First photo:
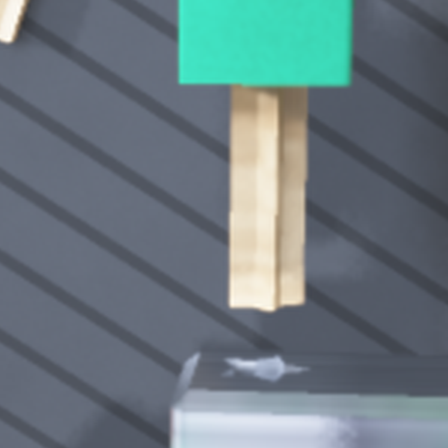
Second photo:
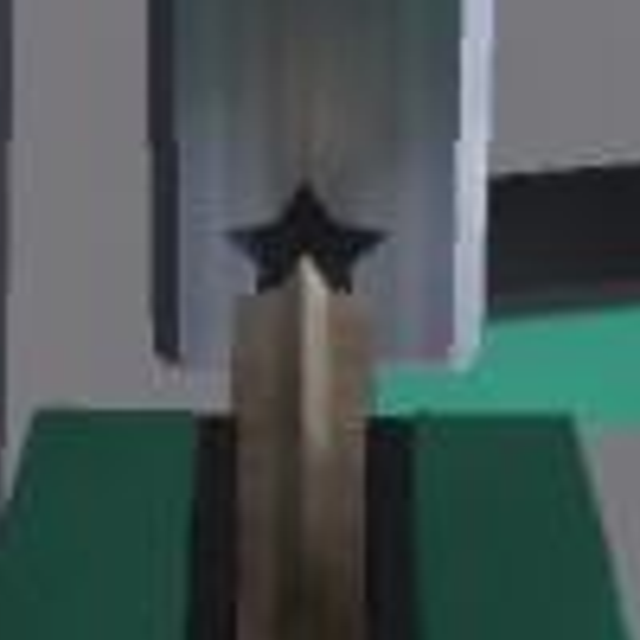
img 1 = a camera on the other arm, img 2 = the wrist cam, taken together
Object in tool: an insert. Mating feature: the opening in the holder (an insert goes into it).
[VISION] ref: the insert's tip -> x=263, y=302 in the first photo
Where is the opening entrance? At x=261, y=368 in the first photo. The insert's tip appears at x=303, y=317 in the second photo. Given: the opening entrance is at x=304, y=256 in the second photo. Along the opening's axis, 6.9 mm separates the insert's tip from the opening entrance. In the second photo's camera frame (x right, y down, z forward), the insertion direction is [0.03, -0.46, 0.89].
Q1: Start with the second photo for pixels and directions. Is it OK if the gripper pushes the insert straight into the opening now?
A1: Yes. It's lined up and straight, so guide it straight in.
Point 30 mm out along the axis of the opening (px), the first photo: x=267, y=66
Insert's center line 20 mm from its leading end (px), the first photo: x=266, y=99
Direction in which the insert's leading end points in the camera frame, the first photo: [-0.01, 0.96, 0.26]
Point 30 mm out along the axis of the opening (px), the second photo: x=302, y=558
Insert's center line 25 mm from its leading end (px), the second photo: x=302, y=580
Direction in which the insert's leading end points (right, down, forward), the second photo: [0.03, -0.46, 0.89]
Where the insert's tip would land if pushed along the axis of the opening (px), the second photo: x=304, y=256
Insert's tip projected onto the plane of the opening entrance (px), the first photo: x=261, y=368
